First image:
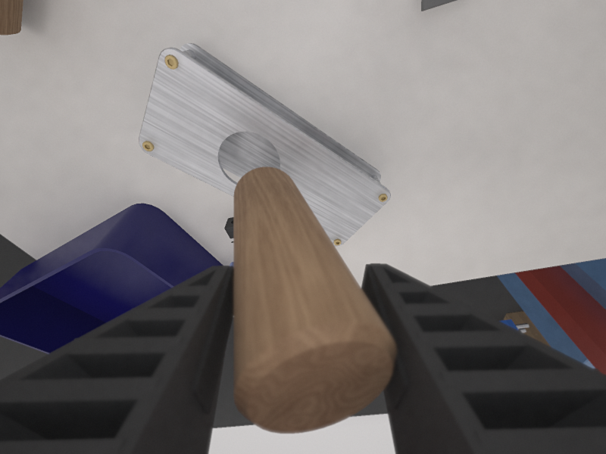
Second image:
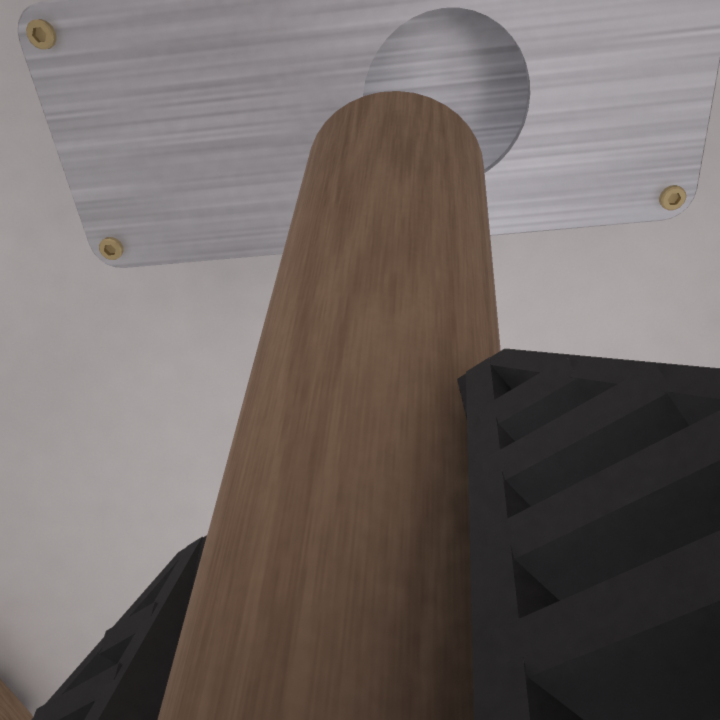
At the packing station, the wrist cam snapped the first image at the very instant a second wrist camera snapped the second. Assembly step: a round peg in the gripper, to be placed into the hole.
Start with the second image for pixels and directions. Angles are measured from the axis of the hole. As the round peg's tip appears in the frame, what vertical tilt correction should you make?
Tip tilted down
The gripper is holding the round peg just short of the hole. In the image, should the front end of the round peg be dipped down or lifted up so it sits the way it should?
down
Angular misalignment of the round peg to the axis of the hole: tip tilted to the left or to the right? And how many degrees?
3° right
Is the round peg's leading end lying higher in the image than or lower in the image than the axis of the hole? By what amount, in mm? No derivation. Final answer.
5.9 mm lower
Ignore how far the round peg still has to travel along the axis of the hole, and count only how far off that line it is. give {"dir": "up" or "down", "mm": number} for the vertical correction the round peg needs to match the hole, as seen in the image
{"dir": "up", "mm": 5.9}
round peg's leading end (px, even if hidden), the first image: (266,196)
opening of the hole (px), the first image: (249,162)
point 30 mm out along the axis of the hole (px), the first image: (239,190)
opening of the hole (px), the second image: (445,102)
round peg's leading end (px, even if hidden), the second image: (395,171)
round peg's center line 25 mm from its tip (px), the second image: (387,265)
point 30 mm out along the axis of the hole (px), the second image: (462,133)
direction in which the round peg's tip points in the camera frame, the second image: [0.08, -0.74, 0.67]
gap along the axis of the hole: 31.2 mm
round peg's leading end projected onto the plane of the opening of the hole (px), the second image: (391,132)
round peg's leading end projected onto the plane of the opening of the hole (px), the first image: (271,166)
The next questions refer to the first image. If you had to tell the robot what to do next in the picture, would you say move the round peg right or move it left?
I'd say move it left.
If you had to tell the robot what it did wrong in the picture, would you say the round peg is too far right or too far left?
I'd say it's too far right.
